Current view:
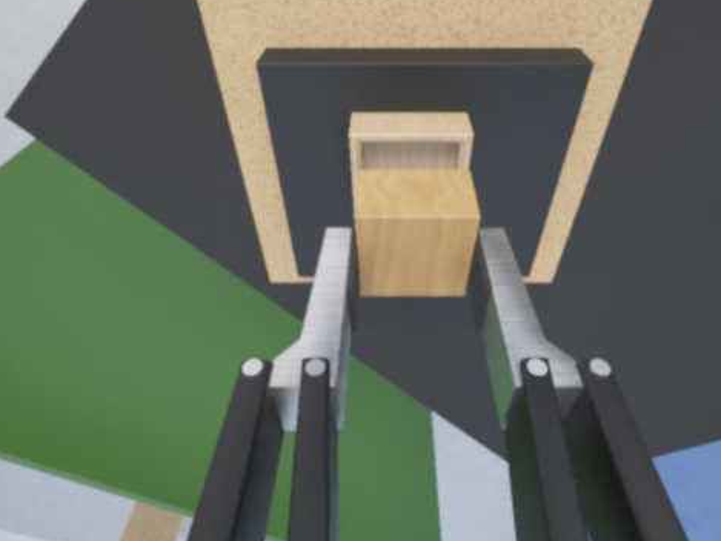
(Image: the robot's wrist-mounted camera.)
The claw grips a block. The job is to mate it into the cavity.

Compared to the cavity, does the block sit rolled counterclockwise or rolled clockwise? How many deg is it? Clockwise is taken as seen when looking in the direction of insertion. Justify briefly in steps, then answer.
Across its leading end, its midline runs from (361, 212) to (462, 212)
Matched to the cavity, that would run from (361, 212) to (462, 212)
So it's rolled about 0°
So: 0°
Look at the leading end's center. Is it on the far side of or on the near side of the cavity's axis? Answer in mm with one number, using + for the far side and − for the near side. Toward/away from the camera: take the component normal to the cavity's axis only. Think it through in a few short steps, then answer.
Leading end at (412, 212), cavity at (409, 187)
Gap along the axis ≈ 24.1 mm
Pushed straight in, it lands at (409, 178)
Its miss has a component of 9.2 px to the near side
Scale that way ≈ 1.98 px/mm
Offset = 9.2 / 1.98 = 4.6 mm
So: -4.6
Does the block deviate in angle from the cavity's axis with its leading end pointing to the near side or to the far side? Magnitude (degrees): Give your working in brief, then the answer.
If it were straight, the block would be seen about 37° from end-on
It's seen about 40° from end-on
Its back end leans 40 - 37 = 3° to the far side, so its leading end points to the near side
So: Near side, 3°
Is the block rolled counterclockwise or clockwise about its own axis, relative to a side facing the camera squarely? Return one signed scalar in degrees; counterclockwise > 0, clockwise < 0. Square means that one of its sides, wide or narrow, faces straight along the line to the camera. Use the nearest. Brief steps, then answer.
Across its leading end, its midline runs from (361, 212) to (462, 212)
Square to the camera, that would run from (361, 215) to (463, 208)
So it's rolled about 5° clockwise
So: -5
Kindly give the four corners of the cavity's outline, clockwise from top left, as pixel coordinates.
(360, 144), (461, 144), (451, 224), (364, 224)
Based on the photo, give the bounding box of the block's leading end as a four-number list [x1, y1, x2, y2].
[358, 169, 469, 248]
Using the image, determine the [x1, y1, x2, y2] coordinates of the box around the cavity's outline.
[360, 144, 461, 224]
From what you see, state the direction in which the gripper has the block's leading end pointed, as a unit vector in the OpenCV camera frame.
[0.00, -0.71, 0.70]
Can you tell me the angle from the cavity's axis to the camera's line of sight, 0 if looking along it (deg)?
34°
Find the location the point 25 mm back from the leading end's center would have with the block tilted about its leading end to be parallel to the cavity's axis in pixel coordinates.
(414, 256)
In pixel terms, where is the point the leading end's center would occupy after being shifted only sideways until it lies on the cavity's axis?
(411, 221)
